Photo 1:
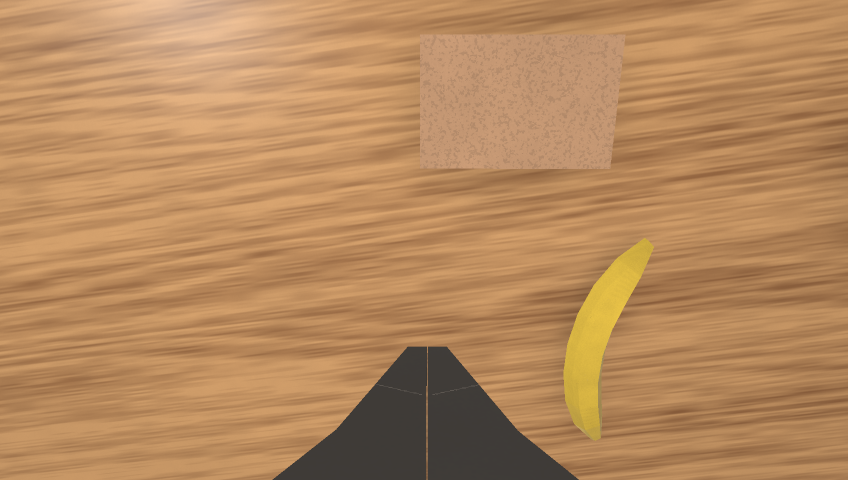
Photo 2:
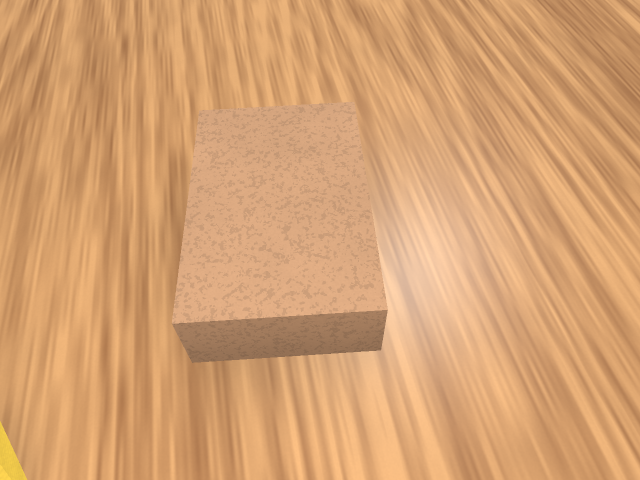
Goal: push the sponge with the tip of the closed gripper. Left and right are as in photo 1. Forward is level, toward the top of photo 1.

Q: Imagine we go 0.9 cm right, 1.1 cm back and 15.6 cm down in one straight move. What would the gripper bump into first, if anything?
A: Nothing
